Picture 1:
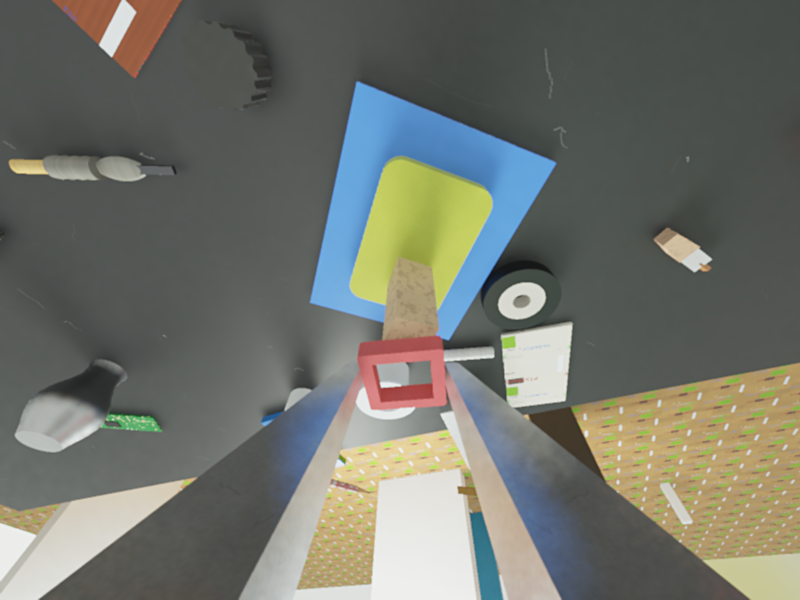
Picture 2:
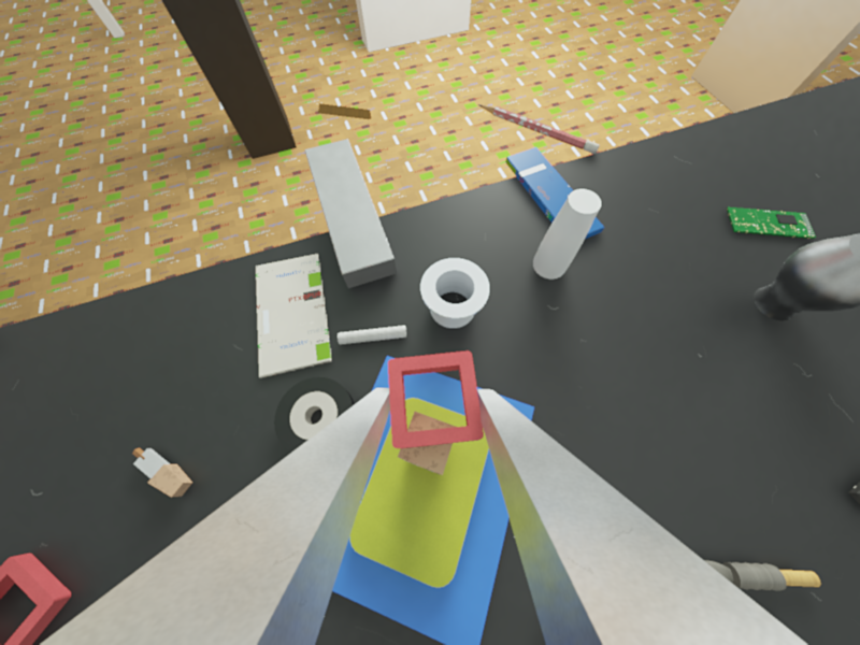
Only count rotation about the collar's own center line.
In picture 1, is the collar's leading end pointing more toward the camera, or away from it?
Away
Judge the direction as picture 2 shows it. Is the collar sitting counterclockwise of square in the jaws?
Yes
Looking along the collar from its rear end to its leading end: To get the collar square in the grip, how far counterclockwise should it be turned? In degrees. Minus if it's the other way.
-7
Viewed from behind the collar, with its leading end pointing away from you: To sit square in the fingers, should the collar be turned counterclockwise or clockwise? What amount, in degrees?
Clockwise, 7 degrees
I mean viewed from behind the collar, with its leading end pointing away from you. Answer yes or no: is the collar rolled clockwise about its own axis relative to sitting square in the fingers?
No
